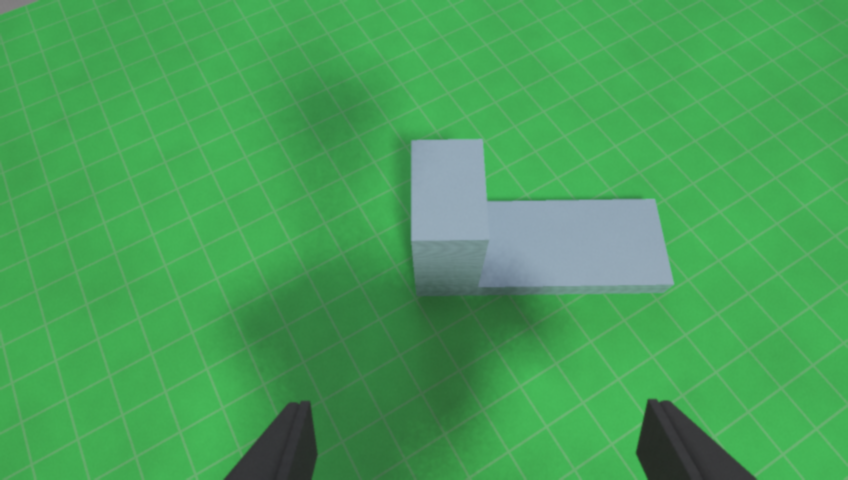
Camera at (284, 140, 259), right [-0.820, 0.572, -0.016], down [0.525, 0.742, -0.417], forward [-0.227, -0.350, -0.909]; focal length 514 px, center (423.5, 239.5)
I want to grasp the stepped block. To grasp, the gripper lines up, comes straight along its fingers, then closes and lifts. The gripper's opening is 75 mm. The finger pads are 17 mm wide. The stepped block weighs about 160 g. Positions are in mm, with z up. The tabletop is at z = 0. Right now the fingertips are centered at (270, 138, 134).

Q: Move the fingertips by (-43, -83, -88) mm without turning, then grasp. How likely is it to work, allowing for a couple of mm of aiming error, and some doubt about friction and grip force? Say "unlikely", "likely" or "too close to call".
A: likely

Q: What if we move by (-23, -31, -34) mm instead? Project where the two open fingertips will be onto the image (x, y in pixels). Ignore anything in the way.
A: (351, 308) and (583, 306)

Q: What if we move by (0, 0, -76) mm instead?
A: (358, 445) and (563, 444)

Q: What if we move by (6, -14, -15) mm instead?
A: (281, 399) and (565, 398)

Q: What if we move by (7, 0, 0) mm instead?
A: (290, 444) and (619, 443)
